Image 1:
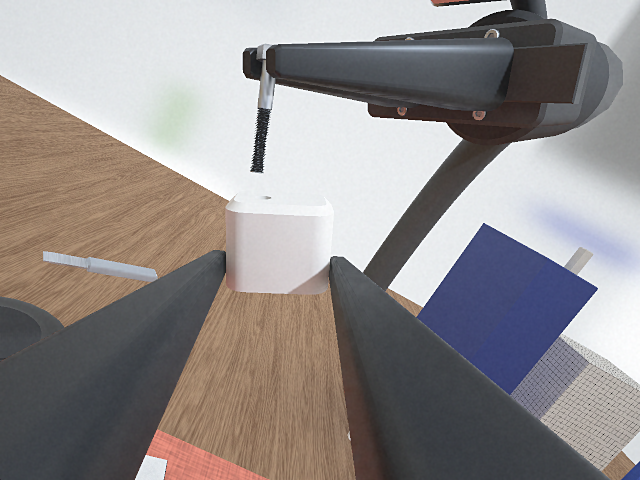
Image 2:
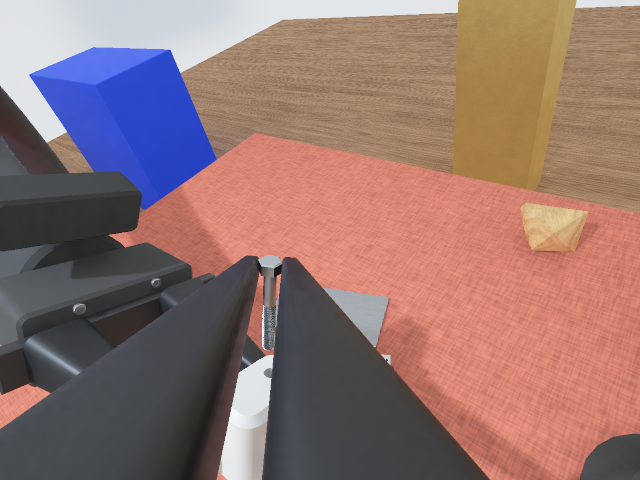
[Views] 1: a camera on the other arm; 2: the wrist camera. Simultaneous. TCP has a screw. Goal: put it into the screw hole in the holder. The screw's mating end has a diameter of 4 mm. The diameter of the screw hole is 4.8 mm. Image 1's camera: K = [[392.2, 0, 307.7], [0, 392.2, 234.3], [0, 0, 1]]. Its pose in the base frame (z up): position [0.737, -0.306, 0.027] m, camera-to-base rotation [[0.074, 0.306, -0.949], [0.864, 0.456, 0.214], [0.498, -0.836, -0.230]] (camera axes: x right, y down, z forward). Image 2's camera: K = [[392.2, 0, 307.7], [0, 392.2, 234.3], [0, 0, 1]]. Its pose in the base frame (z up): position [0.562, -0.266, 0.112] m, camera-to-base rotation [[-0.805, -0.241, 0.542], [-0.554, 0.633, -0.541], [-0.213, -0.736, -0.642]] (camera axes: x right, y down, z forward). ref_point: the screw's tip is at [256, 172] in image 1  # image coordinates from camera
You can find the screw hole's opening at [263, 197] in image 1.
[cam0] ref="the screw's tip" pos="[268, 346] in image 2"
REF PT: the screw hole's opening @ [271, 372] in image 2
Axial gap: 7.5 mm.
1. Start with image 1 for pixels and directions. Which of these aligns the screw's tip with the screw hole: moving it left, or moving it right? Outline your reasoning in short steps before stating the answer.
Tip at [256, 172], screw hole at [263, 197]
Gap along the axis ≈ 7.5 mm
Pushed straight in, it lands at [256, 199]
Its miss has a component of 6.7 px left
Scale that way ≈ 3.62 px/mm
Offset = 6.7 / 3.62 = 1.9 mm
Answer: Right
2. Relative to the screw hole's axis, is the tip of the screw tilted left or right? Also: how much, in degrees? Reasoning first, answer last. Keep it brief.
Tip at [256, 172]
20 mm back along its center line: [266, 95]
If it were straight, that would be at [258, 93]
The difference has a component of 8.0 px right
At about 3.94 px/mm, that's 8.0 / 3.94 = 2.0 mm
Its rear end leans asin(2.0 / 20) = 6° that way, so its tip points left
Answer: Left, 6°
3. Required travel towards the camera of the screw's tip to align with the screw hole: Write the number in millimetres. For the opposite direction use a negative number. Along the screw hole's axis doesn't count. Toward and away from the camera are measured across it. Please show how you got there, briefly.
Image 1: tip at [256, 172], screw hole at [263, 197]
Image 2: tip at [268, 346], screw hole at [271, 372]
Let g be the gap along the axis, d the offset away from image 1's camera, and s the offset to the right in image 1
s ≈ -1.9 mm
In image 1 it looks 6.7 mm out along the axis: 0.98 g + 0.22 d = 6.7
In image 2 it looks -1.2 mm across the axis (right is positive): 0.79 d - 0.61 s = -1.2
Solving: g = 7.5 mm, d = -3.0 mm
Answer: -3.0
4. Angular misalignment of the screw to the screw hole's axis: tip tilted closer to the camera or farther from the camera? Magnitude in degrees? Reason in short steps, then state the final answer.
If it were straight, the screw would be seen about 81° from end-on
It's seen about 86° from end-on
Its rear end leans 86 - 81 = 5° farther from the camera, so its tip points closer to the camera
Answer: Closer, 5°
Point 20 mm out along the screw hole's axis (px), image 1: [264, 124]
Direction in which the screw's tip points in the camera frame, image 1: [-0.15, 0.97, 0.21]
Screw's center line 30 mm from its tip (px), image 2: [270, 265]
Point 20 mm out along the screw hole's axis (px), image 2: [272, 317]
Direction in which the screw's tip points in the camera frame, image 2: [-0.07, 0.89, 0.45]
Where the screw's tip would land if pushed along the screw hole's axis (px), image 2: [267, 366]
